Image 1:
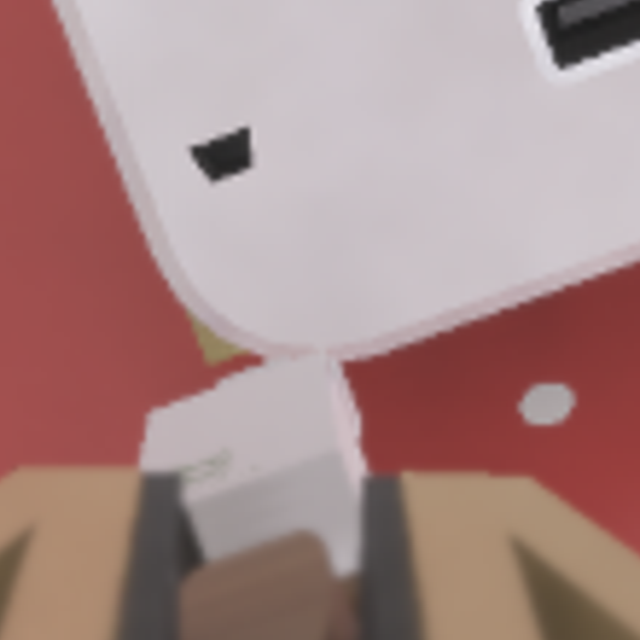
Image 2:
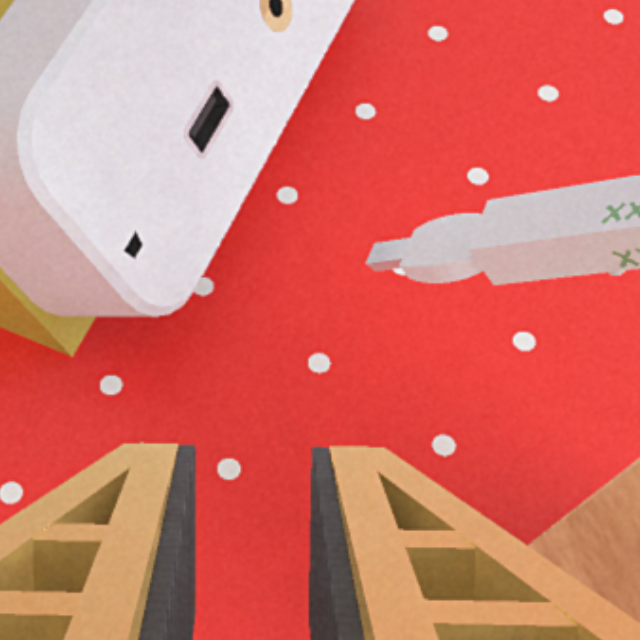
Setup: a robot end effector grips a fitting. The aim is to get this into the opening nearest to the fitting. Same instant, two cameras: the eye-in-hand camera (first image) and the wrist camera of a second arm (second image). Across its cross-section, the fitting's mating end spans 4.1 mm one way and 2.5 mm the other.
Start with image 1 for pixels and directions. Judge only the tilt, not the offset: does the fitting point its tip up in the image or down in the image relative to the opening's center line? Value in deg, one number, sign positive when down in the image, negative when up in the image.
+5

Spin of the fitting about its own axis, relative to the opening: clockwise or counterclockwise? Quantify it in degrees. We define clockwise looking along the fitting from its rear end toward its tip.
1° clockwise

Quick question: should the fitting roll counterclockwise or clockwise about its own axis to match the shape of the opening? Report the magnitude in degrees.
1° counterclockwise

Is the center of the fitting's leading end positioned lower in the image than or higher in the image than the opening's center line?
Lower

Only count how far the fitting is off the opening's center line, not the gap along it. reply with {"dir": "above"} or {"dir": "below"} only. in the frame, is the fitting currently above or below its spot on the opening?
{"dir": "below"}

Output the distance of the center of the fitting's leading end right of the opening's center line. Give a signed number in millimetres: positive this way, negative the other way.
+3
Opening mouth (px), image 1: [225, 156]
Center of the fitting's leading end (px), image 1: [260, 387]
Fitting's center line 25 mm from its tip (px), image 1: [262, 467]
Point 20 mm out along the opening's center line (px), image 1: [219, 210]
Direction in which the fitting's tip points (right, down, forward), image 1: [0.04, -0.09, 1.00]
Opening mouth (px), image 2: [134, 246]
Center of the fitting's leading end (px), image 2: [374, 258]
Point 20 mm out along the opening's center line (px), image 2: [223, 242]
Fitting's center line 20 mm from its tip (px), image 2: [489, 242]
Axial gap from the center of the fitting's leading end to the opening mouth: 45 mm
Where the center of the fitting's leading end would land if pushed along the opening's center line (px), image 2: [155, 265]
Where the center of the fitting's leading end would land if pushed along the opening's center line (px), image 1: [264, 230]
